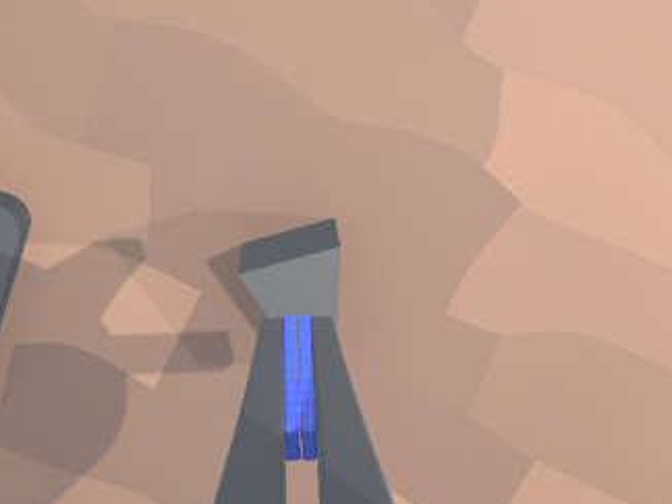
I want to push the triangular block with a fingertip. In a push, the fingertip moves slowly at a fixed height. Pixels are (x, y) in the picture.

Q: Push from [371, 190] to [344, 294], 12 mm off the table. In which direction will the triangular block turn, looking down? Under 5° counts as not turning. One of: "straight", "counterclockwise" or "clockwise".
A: straight
